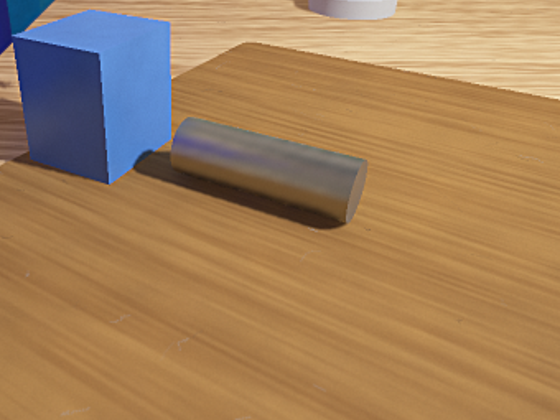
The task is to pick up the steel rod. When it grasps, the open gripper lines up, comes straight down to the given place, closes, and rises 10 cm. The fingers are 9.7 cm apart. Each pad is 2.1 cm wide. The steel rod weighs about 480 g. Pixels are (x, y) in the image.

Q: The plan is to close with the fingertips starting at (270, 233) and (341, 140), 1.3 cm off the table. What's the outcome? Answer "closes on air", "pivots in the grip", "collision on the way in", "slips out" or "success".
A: success
